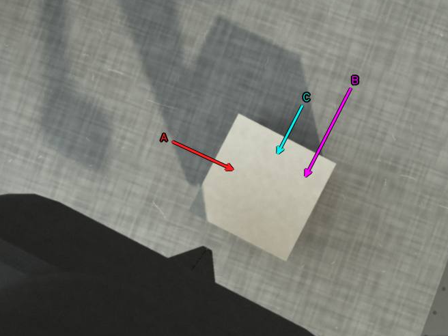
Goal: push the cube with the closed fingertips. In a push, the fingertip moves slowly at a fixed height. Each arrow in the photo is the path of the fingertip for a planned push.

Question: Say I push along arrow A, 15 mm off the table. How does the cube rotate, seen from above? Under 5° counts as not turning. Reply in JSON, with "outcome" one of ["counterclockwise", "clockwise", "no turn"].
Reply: {"outcome": "no turn"}
